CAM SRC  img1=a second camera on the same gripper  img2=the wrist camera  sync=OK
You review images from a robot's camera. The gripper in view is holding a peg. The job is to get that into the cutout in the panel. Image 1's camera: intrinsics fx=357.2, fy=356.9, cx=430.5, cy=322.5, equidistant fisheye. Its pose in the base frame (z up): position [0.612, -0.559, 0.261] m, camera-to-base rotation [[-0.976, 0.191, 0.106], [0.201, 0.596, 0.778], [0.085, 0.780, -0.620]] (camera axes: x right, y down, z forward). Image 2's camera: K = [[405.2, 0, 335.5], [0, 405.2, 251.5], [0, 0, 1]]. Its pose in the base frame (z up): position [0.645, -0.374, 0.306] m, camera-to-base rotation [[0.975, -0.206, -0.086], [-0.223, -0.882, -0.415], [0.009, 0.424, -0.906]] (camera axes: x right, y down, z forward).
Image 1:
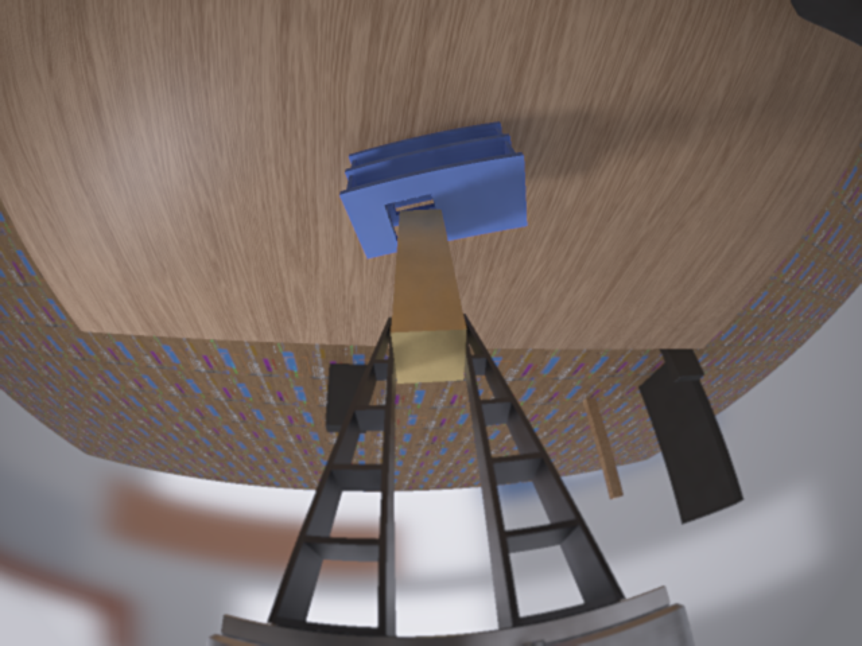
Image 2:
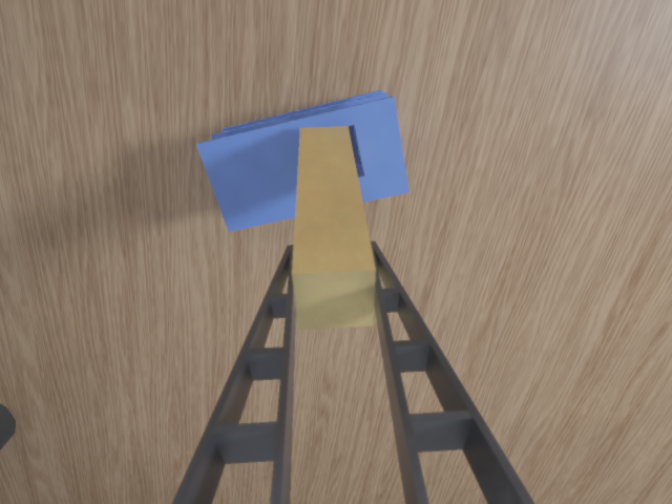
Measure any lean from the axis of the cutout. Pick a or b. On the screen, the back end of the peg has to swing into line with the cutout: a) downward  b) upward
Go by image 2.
b
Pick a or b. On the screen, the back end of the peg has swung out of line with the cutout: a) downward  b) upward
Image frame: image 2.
a
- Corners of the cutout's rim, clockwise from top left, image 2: [302, 137], [353, 125], [363, 176], [314, 187]
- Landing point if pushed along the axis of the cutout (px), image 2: [325, 148]
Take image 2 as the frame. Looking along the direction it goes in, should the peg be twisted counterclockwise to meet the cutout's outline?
Yes.
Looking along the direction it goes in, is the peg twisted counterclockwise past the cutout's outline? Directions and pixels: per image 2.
No.
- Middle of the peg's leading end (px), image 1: [421, 228]
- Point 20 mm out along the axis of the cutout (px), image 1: [415, 236]
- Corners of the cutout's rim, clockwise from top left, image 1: [384, 205], [431, 194], [440, 231], [397, 240]
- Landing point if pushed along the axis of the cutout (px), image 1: [420, 224]
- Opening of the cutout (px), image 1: [413, 218]
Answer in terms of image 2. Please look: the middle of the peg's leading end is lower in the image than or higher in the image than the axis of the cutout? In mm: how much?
5.5 mm higher
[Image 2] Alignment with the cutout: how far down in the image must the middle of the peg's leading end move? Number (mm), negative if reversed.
5.5
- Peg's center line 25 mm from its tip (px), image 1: [422, 244]
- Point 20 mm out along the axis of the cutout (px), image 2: [333, 165]
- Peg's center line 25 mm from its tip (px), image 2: [326, 169]
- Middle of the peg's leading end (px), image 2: [325, 149]
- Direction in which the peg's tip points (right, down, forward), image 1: [-0.05, -0.62, 0.78]
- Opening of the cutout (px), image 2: [333, 157]
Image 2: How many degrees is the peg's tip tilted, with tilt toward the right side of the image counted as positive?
-2°
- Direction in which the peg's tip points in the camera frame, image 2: [-0.05, -0.62, 0.78]
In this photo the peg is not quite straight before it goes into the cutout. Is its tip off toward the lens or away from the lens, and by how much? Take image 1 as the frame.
Away from the lens, 13°
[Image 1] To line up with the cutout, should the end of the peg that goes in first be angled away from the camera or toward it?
toward
